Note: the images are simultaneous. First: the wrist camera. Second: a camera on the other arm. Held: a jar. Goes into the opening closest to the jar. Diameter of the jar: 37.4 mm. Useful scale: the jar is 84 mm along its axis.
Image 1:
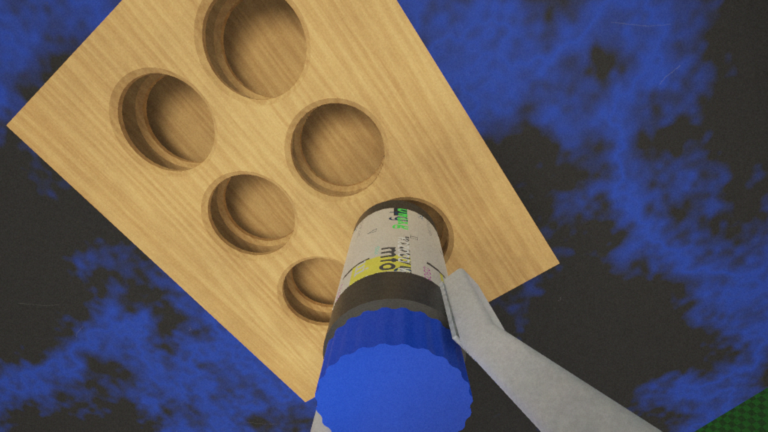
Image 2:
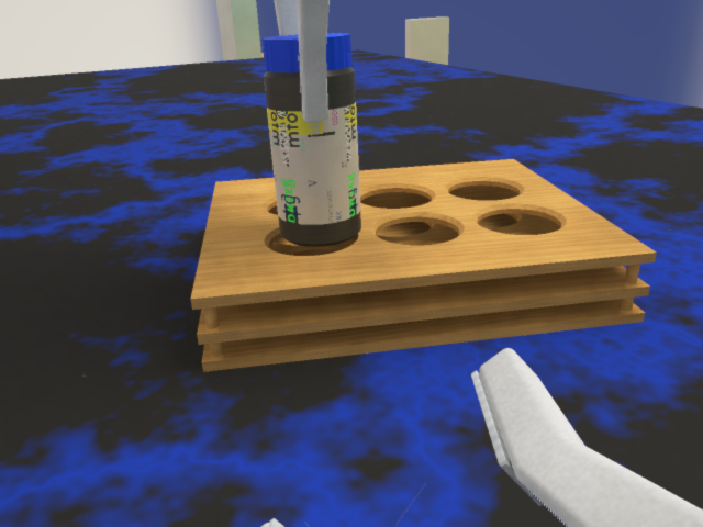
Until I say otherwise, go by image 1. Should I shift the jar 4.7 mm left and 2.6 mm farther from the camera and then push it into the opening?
No. That move goes the wrong way. Move the jar 4.7 mm right and 2.6 mm farther from the camera. Then push it straight in.
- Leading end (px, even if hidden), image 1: (395, 237)
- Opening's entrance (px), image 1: (405, 242)
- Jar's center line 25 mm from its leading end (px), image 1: (394, 267)
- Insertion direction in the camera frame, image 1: [0.02, -0.37, 0.93]
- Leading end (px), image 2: (321, 233)
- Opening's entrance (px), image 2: (311, 236)
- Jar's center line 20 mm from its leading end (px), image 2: (317, 191)
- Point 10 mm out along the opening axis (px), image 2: (309, 216)
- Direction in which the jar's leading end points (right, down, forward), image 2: [0.05, 0.91, 0.41]
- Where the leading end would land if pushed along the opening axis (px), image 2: (321, 234)
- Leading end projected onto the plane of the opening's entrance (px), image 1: (395, 237)
